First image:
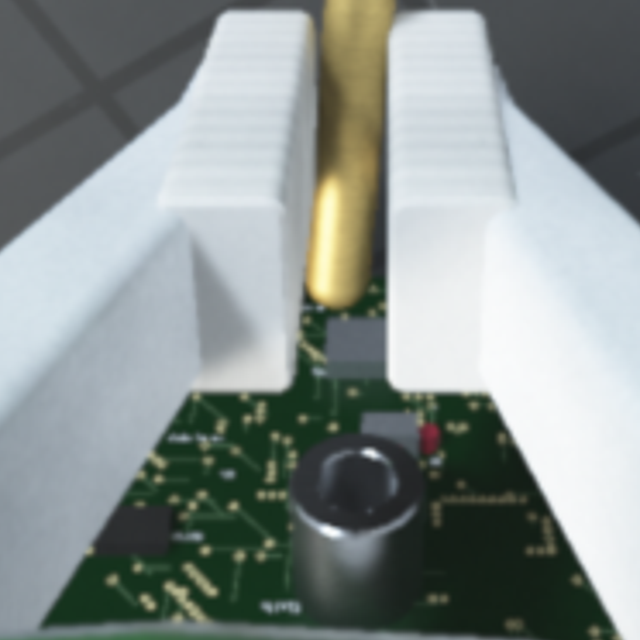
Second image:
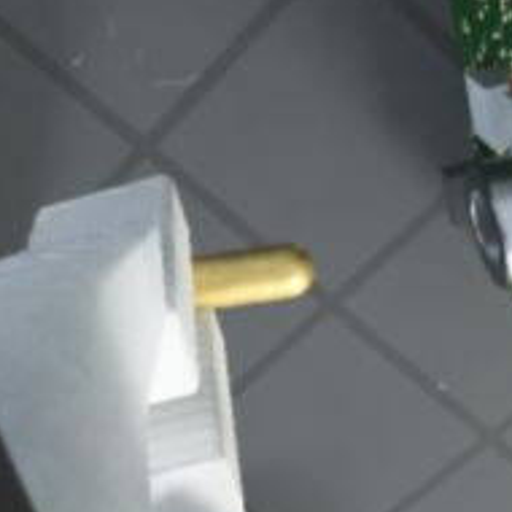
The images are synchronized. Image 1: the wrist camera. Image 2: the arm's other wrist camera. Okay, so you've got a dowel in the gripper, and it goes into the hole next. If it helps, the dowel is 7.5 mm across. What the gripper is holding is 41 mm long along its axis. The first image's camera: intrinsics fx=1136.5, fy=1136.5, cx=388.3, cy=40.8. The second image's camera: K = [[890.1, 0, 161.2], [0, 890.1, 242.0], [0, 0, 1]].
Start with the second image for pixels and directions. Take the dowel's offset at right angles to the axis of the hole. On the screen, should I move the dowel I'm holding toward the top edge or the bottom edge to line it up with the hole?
bottom

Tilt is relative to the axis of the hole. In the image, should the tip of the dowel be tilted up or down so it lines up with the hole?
up

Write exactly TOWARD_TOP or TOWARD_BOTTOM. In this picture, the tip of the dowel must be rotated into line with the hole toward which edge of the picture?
TOWARD_TOP

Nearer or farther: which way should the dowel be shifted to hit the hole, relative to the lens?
Nearer

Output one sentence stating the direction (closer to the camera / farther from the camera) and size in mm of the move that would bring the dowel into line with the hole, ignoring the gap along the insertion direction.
Move it 6.9 mm closer to the camera.

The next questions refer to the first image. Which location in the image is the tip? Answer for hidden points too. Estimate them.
[335, 301]

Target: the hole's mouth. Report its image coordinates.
[356, 480]

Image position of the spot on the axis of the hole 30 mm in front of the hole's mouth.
[353, 276]

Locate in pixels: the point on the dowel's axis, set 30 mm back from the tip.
[354, 67]

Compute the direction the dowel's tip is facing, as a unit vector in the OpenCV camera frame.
[-0.09, 0.93, 0.35]

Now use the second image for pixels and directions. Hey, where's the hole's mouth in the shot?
[484, 228]

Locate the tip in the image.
[313, 266]

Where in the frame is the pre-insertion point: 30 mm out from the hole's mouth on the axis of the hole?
[253, 288]

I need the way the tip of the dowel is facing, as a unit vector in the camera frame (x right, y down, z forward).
[0.98, -0.15, -0.15]

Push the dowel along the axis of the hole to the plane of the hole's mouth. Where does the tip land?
[471, 224]

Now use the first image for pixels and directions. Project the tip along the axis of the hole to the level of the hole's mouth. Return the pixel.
[338, 440]

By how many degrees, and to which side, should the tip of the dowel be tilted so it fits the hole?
5° to the right
